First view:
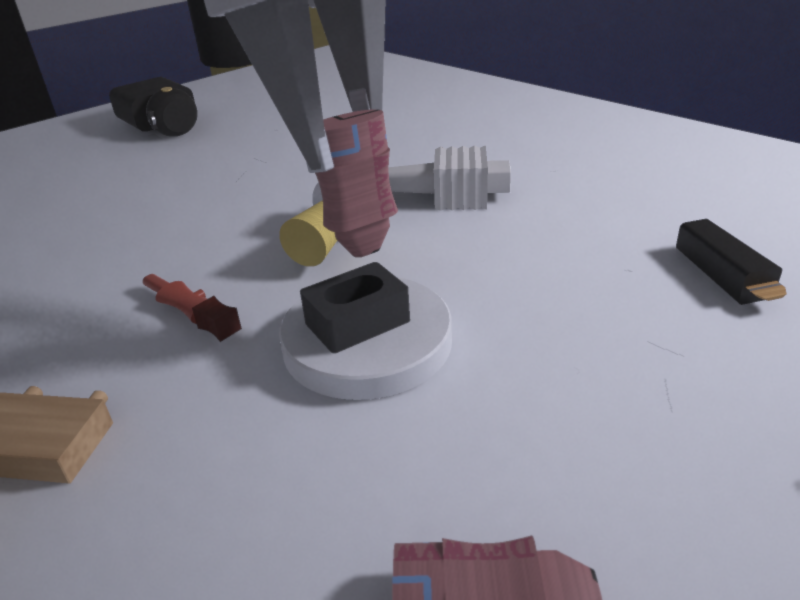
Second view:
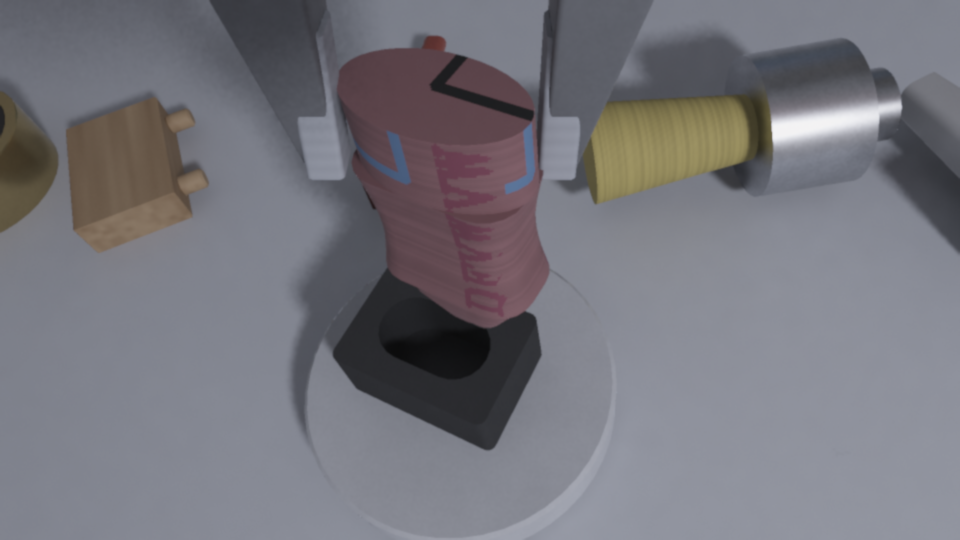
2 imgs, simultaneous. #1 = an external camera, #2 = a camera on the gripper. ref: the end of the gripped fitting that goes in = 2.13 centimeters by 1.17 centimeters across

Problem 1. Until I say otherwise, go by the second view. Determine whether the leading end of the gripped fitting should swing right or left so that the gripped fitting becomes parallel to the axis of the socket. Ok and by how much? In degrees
Right, 3 deg
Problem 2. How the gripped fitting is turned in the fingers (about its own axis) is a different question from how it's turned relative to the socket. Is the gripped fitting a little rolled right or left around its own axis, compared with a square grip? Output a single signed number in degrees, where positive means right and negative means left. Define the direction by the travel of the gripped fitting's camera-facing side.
-31
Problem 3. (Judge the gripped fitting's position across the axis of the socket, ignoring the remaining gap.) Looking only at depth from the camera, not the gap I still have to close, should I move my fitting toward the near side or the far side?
Toward the far side.
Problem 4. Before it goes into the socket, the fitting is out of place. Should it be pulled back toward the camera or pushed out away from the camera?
Pushed out
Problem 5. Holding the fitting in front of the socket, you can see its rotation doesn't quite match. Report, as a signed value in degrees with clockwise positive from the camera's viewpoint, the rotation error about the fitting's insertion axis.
+2 degrees
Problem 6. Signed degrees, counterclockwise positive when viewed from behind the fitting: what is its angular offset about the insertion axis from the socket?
-2
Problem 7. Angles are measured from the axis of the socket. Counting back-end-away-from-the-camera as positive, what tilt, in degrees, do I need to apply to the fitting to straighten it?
-4 degrees
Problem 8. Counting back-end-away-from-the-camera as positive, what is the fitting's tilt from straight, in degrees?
4 degrees
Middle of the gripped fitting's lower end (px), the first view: [366, 251]
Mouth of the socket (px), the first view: [353, 289]
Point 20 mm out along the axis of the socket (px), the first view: [348, 242]
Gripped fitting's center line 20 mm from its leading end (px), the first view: [358, 202]
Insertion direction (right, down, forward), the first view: [0.06, 0.82, 0.56]
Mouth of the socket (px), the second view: [433, 336]
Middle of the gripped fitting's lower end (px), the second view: [475, 309]
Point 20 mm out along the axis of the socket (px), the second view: [411, 285]
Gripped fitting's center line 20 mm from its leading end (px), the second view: [461, 240]
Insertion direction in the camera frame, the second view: [0.13, 0.52, 0.84]
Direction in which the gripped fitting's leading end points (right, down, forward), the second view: [0.11, 0.60, 0.80]
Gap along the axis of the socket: 11 mm
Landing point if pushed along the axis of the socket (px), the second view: [483, 335]
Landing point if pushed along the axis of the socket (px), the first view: [368, 276]
